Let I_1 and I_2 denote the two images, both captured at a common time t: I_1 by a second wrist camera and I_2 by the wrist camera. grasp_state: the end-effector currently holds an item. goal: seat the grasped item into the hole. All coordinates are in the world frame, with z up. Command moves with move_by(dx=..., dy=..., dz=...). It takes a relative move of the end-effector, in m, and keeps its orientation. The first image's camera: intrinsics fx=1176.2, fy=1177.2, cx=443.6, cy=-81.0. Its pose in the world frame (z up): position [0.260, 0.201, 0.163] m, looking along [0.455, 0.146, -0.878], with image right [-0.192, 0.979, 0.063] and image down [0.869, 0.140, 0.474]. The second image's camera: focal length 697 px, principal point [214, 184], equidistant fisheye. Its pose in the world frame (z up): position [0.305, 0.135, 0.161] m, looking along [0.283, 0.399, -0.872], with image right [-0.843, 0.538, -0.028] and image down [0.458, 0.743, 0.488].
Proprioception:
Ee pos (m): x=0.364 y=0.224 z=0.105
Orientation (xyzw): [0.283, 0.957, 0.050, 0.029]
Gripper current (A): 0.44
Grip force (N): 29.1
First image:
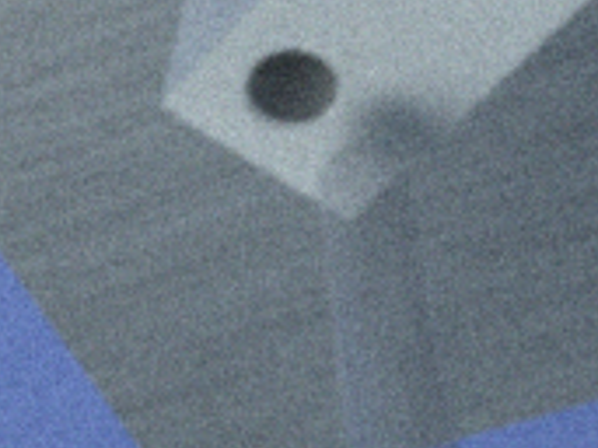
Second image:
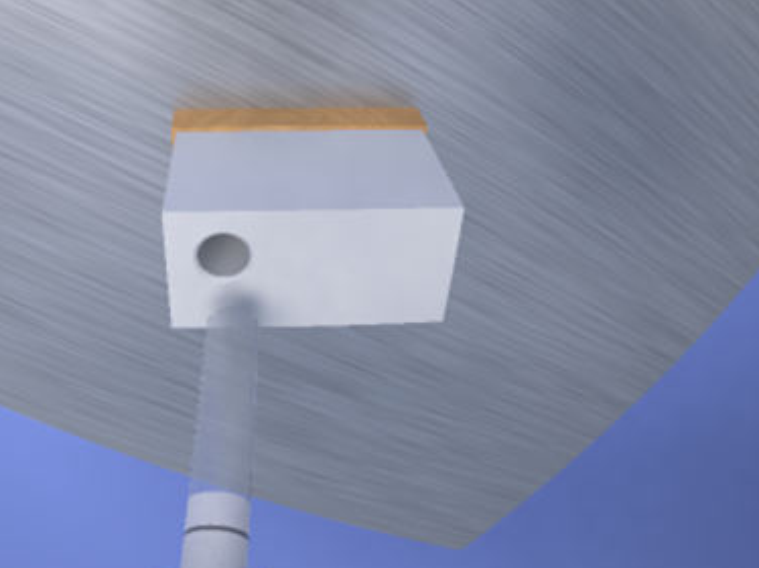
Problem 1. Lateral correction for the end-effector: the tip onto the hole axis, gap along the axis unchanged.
move_by(dx=-0.003, dy=-0.009, dz=0.000)

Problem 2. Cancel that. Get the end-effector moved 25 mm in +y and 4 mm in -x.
move_by(dx=-0.004, dy=0.025, dz=0.000)

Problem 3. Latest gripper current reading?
0.44 A
